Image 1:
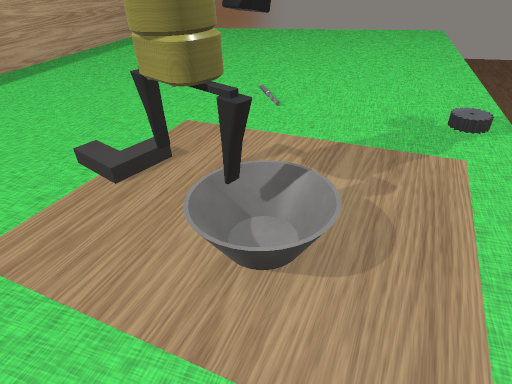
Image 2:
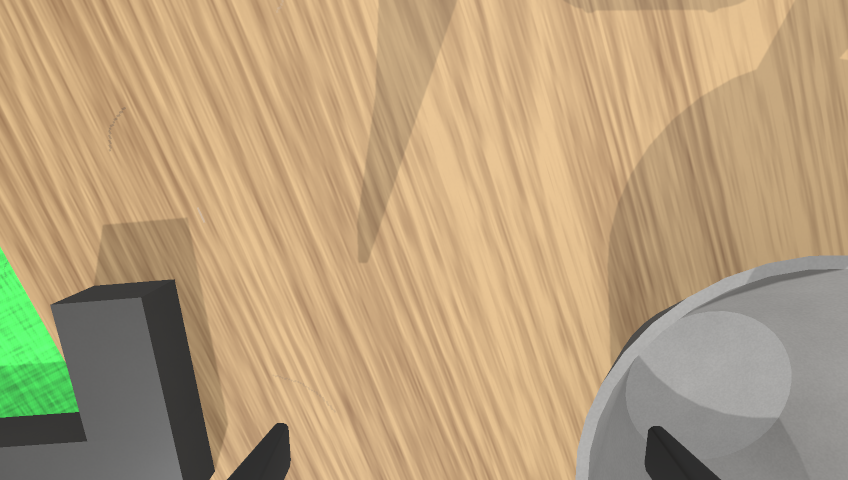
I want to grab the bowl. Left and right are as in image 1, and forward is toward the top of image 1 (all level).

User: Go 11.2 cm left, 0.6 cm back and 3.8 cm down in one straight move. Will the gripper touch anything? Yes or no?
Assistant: Yes
